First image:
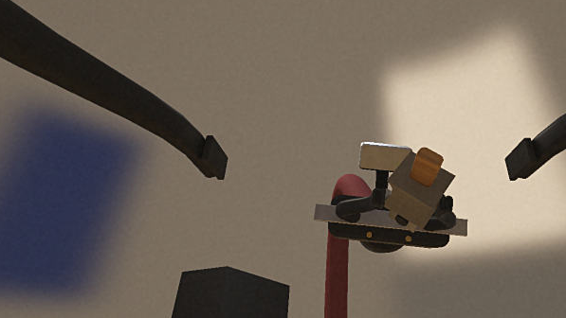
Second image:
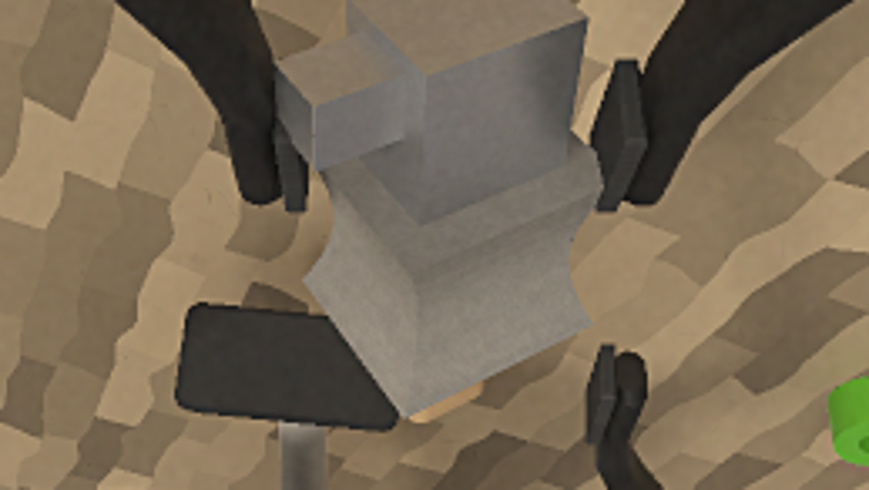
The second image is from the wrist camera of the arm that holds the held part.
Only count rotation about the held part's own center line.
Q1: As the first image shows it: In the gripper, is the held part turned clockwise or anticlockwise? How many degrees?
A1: Clockwise, 31 degrees
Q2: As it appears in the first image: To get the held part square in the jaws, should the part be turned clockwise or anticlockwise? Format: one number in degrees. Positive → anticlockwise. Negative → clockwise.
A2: 31
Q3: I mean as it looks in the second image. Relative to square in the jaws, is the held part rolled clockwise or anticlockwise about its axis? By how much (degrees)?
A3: Anticlockwise, 31 degrees
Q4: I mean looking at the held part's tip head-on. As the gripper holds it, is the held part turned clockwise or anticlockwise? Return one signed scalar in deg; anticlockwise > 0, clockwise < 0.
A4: -31
